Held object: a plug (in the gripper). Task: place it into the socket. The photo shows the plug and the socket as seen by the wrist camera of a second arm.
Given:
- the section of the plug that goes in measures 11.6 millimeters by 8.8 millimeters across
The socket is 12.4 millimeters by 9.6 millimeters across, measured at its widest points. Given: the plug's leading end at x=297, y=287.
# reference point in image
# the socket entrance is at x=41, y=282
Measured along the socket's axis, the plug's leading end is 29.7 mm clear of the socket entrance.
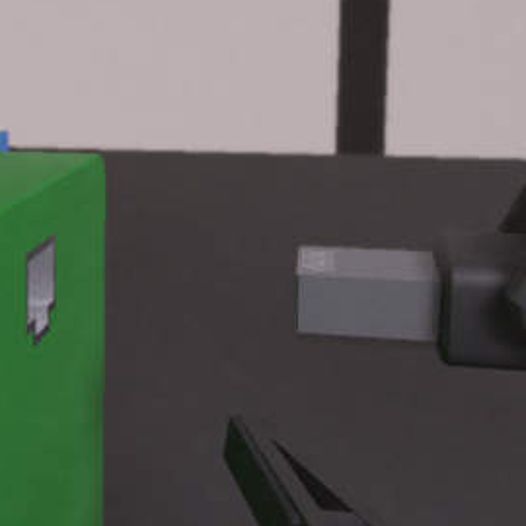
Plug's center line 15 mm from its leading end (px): x=437, y=295
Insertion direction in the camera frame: [-0.96, -0.03, 0.28]
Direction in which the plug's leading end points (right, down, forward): [-0.96, -0.03, 0.28]
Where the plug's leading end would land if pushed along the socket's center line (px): x=44, y=273
